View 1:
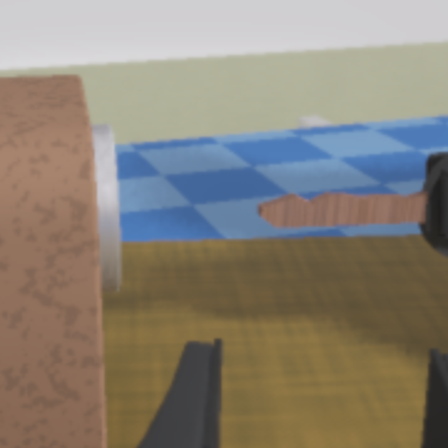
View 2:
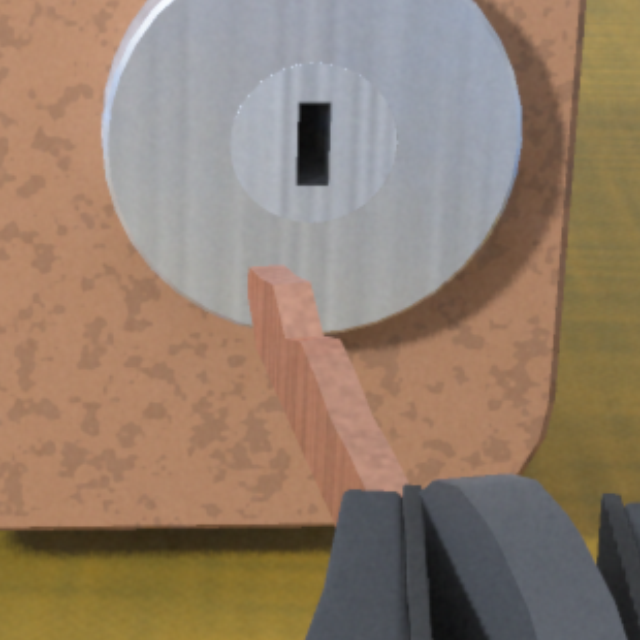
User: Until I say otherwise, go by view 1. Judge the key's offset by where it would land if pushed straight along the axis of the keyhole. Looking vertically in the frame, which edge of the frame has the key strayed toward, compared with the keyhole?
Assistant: The bottom edge
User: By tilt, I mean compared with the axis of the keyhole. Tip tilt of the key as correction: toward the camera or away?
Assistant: As correction, the tip should be tilted 9° away from the camera.
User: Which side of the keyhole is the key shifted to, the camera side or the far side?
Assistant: The camera side, 5.2 mm.
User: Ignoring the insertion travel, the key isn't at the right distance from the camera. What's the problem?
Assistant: It's too close to the camera.
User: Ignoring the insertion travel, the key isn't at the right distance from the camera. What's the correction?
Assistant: Move it farther from the camera.
